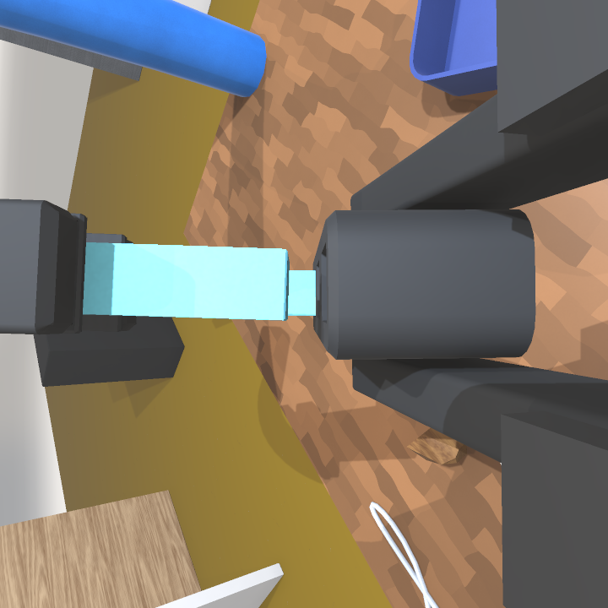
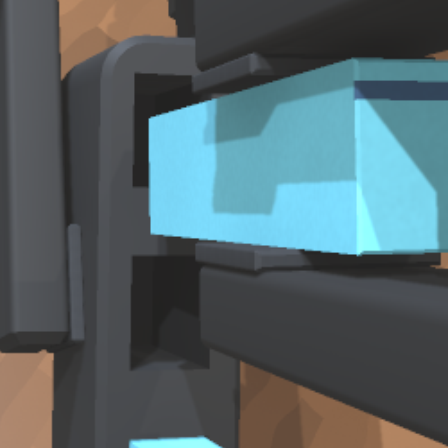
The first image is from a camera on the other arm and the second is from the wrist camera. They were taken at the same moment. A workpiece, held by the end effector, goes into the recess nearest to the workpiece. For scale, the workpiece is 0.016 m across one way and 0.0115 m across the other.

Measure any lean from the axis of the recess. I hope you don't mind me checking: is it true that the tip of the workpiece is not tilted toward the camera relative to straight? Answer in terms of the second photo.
Yes

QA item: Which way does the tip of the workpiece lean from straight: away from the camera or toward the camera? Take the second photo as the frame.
The tip leans 2° away from the camera.

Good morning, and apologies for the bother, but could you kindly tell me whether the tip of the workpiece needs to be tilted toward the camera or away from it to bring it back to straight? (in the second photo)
Toward

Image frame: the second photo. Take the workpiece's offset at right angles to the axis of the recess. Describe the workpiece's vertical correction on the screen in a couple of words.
Move it up

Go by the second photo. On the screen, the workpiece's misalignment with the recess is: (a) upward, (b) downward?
(b) downward

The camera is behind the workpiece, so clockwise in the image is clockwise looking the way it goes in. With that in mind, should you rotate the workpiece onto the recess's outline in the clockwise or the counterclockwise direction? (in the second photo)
Rotate it in the clockwise direction.

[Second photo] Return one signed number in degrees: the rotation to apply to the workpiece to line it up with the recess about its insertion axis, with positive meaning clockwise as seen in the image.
2
